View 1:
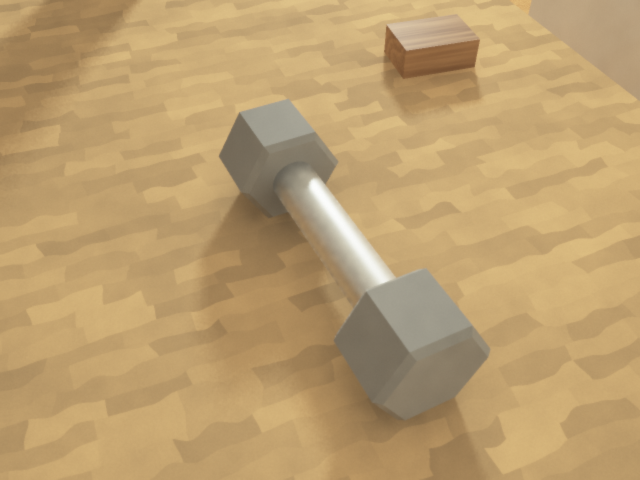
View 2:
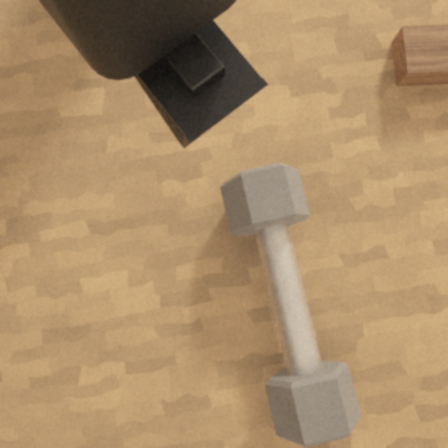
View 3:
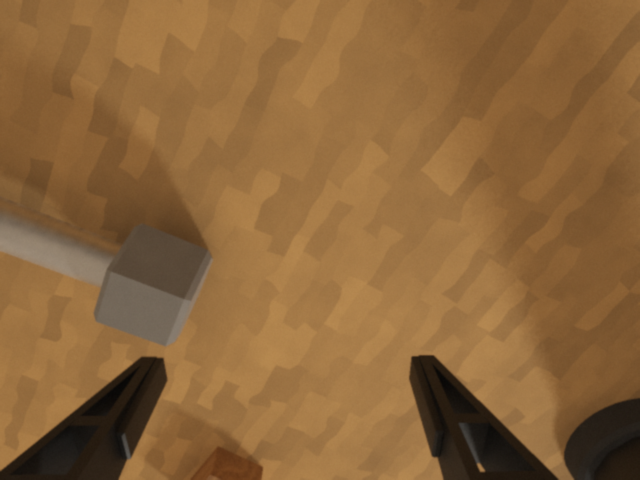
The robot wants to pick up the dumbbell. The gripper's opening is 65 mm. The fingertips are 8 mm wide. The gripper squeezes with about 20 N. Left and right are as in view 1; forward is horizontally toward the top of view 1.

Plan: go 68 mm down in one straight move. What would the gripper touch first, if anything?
Nothing
